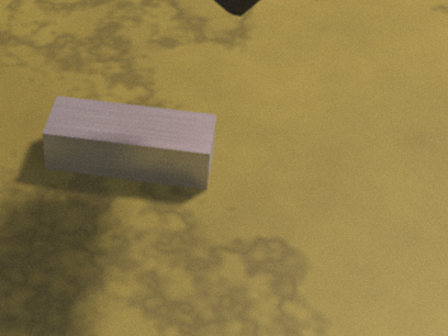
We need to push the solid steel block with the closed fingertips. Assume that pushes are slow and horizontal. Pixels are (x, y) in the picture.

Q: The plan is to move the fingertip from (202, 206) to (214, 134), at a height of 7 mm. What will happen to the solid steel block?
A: It slides, and turns counterclockwise by about 40° (seen from above).
